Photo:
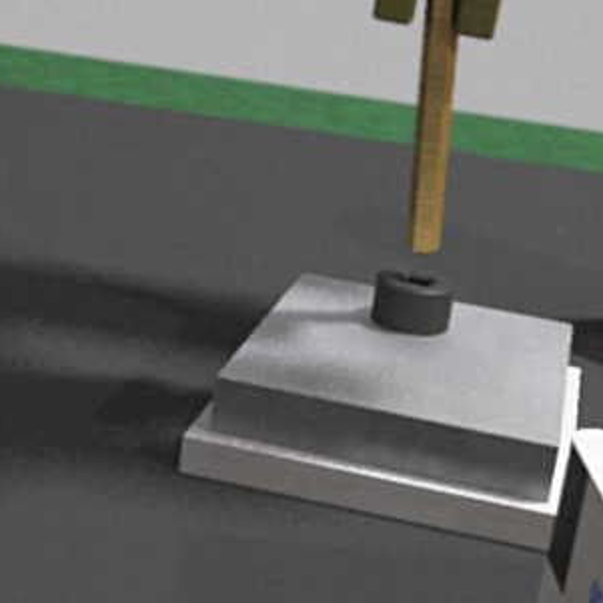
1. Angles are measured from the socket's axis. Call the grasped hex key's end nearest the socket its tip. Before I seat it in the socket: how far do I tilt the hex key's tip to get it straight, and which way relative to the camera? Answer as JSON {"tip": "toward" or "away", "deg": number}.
{"tip": "toward", "deg": 7}
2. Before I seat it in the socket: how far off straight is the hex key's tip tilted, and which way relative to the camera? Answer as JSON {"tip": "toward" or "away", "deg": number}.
{"tip": "away", "deg": 7}
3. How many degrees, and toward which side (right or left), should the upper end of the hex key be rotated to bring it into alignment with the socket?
4° to the right
